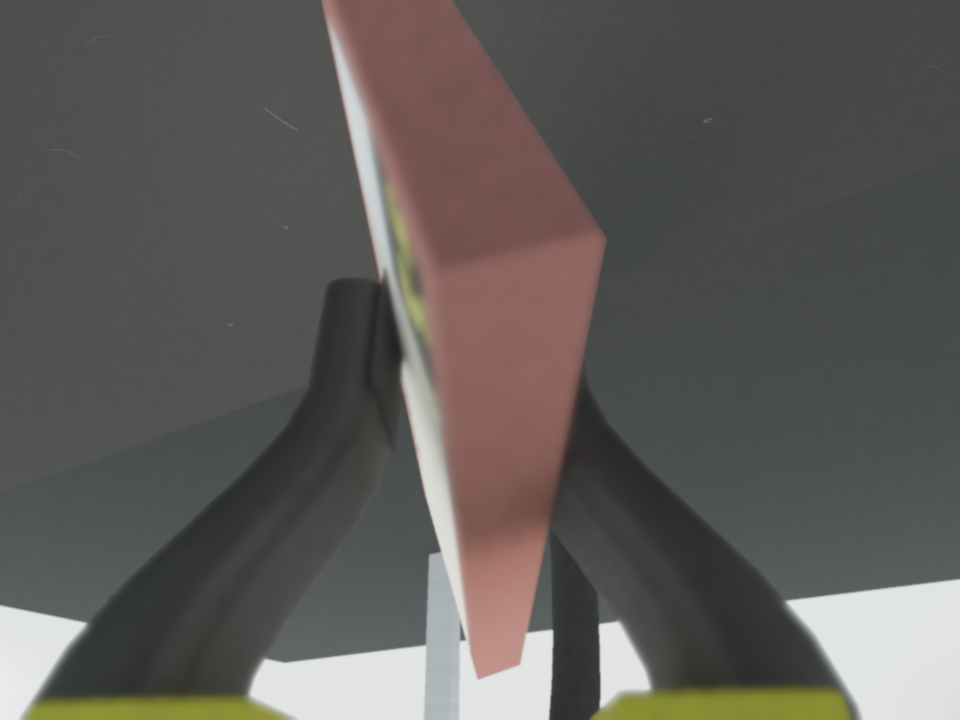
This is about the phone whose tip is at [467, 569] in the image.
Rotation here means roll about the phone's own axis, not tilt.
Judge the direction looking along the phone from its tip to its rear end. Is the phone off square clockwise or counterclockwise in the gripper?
clockwise
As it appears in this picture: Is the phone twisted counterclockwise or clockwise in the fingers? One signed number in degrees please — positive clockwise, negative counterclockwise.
-17
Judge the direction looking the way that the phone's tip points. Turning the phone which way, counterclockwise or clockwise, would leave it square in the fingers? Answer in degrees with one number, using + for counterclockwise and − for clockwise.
-17
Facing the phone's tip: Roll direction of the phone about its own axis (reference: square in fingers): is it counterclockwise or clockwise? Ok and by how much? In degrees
17° clockwise
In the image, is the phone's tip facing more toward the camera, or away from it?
away
